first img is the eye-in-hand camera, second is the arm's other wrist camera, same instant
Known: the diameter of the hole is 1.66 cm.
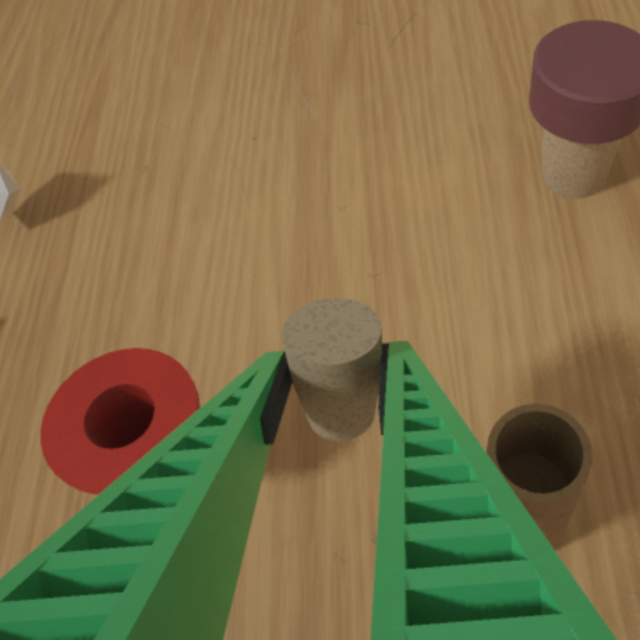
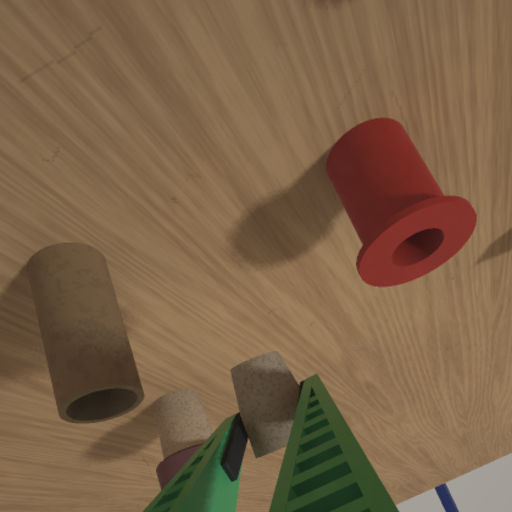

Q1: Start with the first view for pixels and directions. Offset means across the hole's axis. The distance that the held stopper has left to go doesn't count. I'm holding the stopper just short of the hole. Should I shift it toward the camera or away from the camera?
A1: I should shift it toward the camera.

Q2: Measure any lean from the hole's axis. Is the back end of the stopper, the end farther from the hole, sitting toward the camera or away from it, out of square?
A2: Away from it

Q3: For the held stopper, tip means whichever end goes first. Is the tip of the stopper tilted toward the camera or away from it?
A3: toward

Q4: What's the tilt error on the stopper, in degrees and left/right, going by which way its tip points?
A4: 2° left

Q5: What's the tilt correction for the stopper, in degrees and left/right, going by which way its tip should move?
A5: 2° right

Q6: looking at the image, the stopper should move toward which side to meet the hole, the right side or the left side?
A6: the right side

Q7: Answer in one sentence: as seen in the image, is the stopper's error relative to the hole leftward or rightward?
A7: Its error is leftward.
